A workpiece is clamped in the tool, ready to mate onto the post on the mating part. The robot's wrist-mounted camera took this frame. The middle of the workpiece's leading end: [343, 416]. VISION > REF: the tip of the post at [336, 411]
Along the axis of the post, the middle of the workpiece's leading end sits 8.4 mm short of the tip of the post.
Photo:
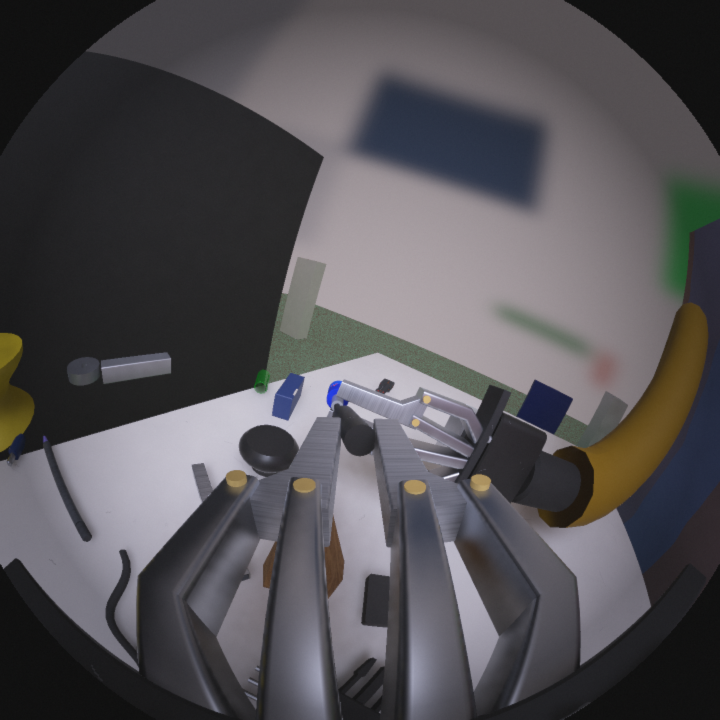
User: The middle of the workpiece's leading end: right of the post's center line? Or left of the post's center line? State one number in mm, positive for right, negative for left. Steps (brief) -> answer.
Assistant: Leading end at [343, 416], post at [336, 411]
Gap along the axis ≈ 8.4 mm
Pushed straight on, it lands at [343, 411]
Its miss has a component of 6.9 px right
Scale that way ≈ 1.87 px/mm
Offset = 6.9 / 1.87 = 3.7 mm
Answer: 3.7
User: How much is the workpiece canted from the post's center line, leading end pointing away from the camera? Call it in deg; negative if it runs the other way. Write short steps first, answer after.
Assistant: Leading end at [343, 416]
30 mm back along its center line: [354, 431]
If it were straight, that would be at [343, 439]
The difference has a component of 8.4 px closer to the camera
At about 2.34 px/mm, that's 8.4 / 2.34 = 3.6 mm
Its tail end leans asin(3.6 / 30) = 7° that way, so its leading end points farther from the camera
Answer: 7
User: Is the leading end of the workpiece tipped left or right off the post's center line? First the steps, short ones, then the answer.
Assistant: Leading end at [343, 416]
30 mm back along its center line: [354, 431]
If it were straight, that would be at [343, 439]
The difference has a component of 10.1 px right
At about 2.56 px/mm, that's 10.1 / 2.56 = 3.9 mm
Its tail end leans asin(3.9 / 30) = 7° that way, so its leading end points left
Answer: left
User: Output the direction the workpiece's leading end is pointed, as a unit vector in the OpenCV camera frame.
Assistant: [-0.20, 0.02, 0.98]
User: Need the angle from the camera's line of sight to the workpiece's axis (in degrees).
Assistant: 14°
